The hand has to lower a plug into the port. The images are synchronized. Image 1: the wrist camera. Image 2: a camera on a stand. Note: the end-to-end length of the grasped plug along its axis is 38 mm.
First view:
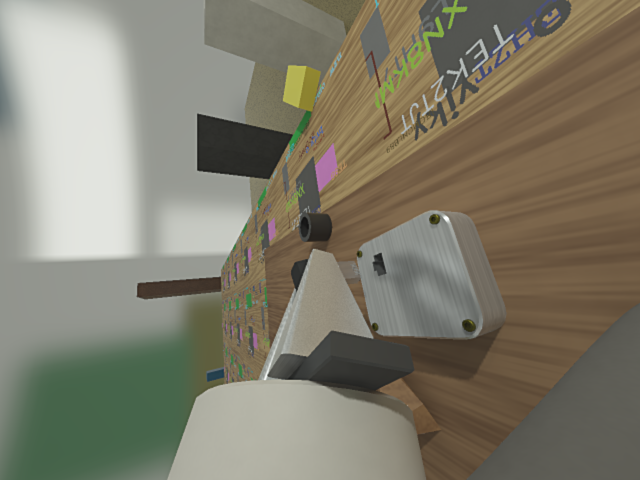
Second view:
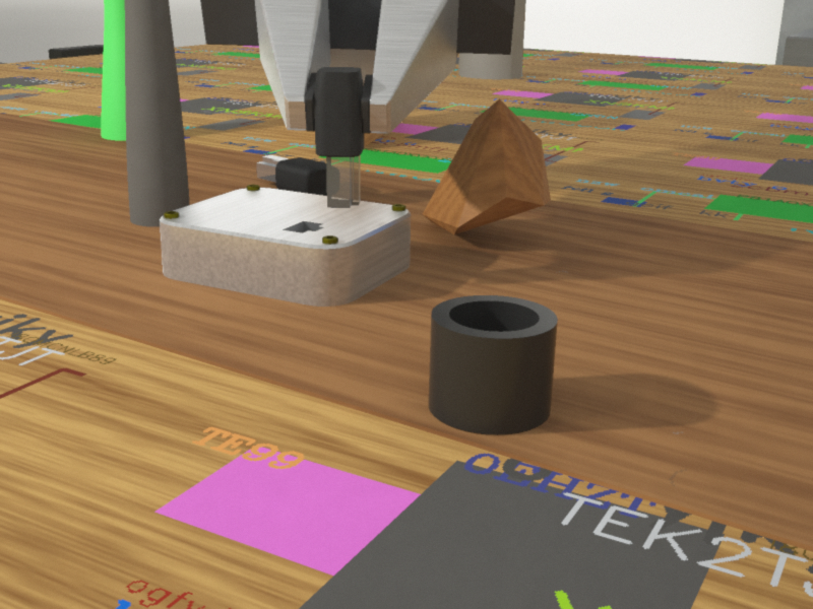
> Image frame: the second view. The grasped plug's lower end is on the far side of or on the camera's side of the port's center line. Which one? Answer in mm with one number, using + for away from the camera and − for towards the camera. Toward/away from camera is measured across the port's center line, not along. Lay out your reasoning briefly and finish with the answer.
The second view: leading end at (340, 203), port at (303, 226)
The first view: leading end at (355, 271), port at (379, 264)
Let g be the gap along the axis, d the offset away from the second view's camera, and s the offset to the right in the second view
s ≈ 11.1 mm
In the second view it looks 6.7 mm out along the axis: 0.97 g + 0.26 d - 0.01 s = 6.7
In the first view it looks 3.4 mm across the axis (down is positive): 0.75 d + 0.66 s = 3.4
Solving: g = 8.4 mm, d = -5.2 mm
Answer: -5.2

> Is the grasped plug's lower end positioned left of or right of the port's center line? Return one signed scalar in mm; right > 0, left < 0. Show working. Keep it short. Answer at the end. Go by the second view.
Leading end at (340, 203), port at (303, 226)
Gap along the axis ≈ 8.4 mm
Pushed straight in, it lands at (340, 231)
Its miss has a component of 37.8 px right
Scale that way ≈ 3.39 px/mm
Offset = 37.8 / 3.39 = 11.2 mm
Answer: 11.2

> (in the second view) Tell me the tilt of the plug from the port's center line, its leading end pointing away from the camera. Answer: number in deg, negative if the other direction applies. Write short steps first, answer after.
If it were straight, the plug would be seen about 76° from end-on
It's seen about 77° from end-on
Its rear end leans 77 - 76 = 1° away from the camera, so its leading end points towards the camera
Answer: -1

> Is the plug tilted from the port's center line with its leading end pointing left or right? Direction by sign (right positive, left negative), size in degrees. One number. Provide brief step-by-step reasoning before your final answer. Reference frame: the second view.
Leading end at (340, 203)
30 mm back along its center line: (339, 99)
If it were straight, that would be at (340, 99)
The difference has a component of 1.2 px left
At about 3.57 px/mm, that's 1.2 / 3.57 = 0.3 mm
Its rear end leans asin(0.3 / 30) = 1° that way, so its leading end points right
Answer: 1

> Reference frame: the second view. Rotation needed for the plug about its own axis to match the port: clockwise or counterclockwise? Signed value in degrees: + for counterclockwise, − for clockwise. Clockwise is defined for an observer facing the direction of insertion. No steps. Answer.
-23

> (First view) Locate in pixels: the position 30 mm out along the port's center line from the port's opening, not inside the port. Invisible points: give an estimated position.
(334, 267)

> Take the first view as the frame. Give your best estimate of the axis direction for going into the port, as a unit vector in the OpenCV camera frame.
[0.88, -0.01, 0.47]

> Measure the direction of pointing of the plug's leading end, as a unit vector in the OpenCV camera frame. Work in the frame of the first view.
[0.88, 0.00, 0.48]

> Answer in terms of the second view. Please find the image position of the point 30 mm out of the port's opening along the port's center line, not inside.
(301, 126)

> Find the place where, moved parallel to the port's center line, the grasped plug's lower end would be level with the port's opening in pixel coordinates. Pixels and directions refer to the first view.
(367, 270)
